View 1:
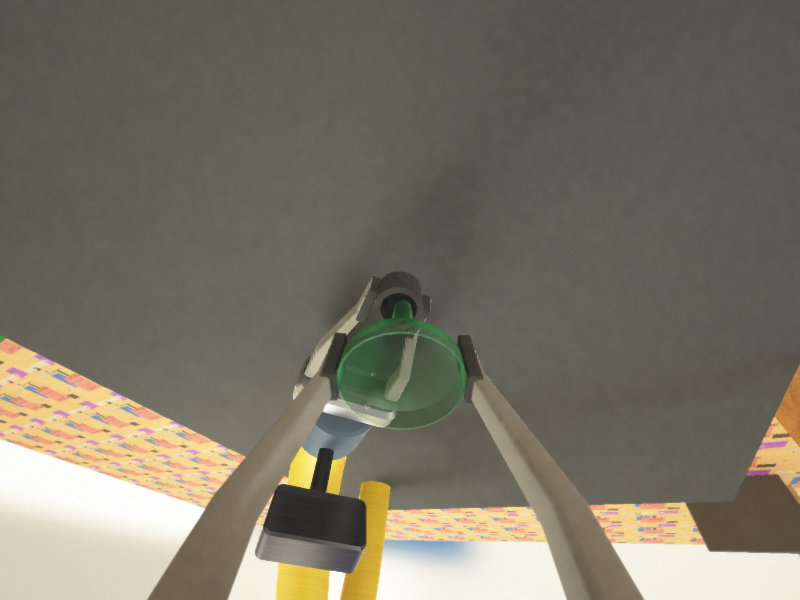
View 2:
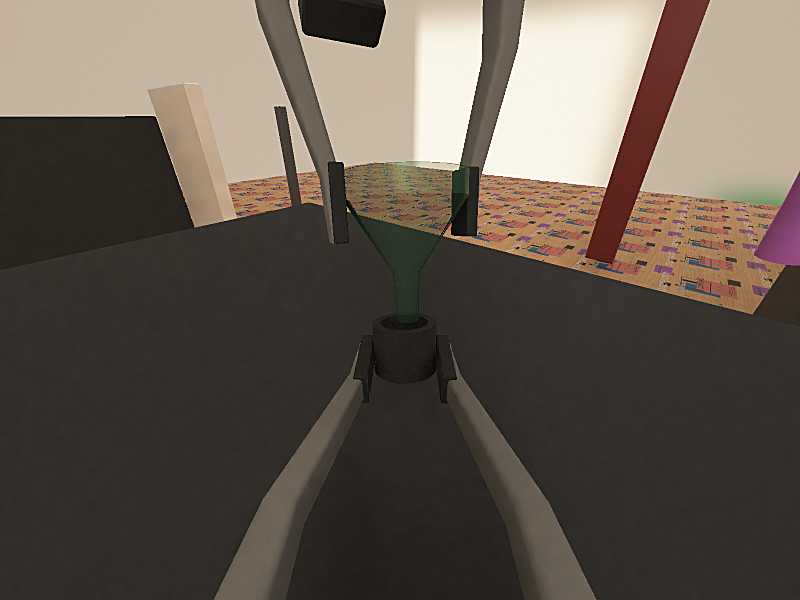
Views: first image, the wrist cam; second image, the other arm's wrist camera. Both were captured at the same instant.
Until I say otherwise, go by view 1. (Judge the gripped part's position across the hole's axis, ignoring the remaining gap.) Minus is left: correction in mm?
-2 mm

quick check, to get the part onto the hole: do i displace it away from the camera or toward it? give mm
away from the camera, 2 mm

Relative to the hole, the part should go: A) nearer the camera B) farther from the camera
B
